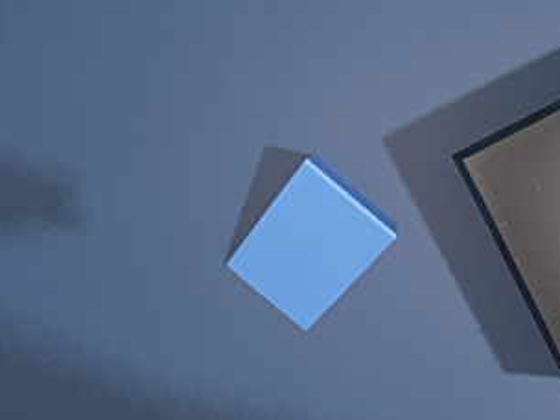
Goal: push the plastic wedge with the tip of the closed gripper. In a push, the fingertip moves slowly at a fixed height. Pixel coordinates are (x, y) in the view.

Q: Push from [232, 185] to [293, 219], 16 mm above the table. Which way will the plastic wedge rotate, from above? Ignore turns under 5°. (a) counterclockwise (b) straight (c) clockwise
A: b
